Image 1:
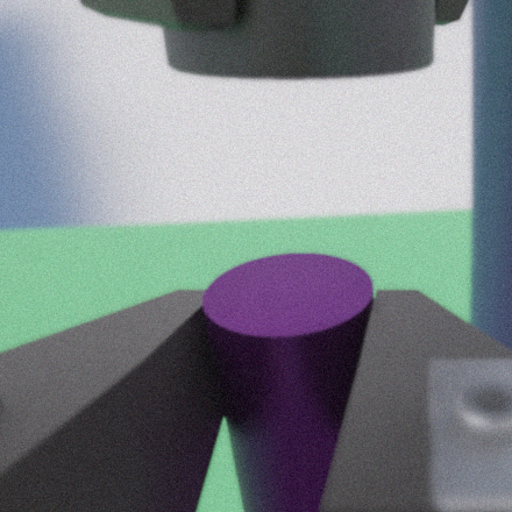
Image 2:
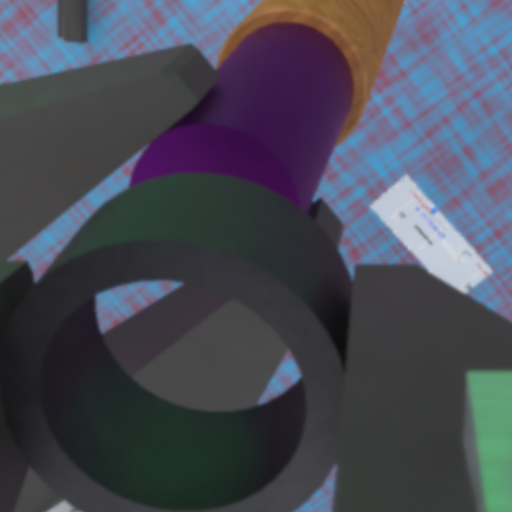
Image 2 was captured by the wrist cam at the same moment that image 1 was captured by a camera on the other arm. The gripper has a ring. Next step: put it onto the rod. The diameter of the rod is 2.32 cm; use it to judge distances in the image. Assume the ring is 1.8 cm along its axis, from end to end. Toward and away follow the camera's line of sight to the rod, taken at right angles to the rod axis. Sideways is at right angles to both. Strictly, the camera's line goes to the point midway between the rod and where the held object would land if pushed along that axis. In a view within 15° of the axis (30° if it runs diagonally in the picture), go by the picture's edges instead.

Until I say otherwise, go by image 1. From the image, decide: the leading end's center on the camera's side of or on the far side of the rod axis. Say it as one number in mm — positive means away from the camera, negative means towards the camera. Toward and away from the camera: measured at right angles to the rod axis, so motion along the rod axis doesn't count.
4.8
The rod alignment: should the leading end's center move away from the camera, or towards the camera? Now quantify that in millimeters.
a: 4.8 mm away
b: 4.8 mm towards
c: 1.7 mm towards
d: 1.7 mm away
b
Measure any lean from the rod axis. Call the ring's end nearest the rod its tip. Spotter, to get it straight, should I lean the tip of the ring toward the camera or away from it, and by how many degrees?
Away from the camera, 5°
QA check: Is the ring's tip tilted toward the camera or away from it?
The tip is tilted 5° toward the camera.
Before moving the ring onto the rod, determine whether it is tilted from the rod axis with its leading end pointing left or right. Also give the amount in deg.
1° left
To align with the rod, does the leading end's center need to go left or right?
left
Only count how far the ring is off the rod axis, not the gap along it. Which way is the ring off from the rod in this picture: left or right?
right
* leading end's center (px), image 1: (304, 63)
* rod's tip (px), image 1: (289, 289)
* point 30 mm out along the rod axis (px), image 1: (262, 60)
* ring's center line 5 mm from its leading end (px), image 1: (301, 18)
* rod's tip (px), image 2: (214, 207)
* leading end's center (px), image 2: (209, 314)
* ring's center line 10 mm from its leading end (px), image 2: (190, 360)
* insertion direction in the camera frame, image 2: [0.11, -0.45, 0.88]
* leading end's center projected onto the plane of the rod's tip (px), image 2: (264, 207)
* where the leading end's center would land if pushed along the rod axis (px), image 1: (322, 270)
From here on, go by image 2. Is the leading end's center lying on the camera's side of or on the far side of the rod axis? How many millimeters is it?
3.8 mm to the camera's side
